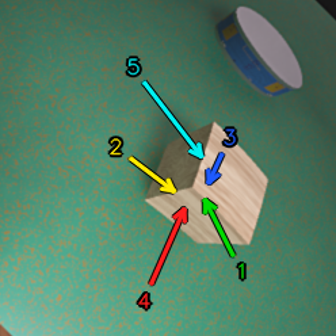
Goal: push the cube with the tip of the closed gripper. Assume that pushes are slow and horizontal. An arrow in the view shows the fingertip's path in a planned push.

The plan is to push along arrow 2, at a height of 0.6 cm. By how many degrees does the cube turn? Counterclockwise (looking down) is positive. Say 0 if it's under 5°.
27
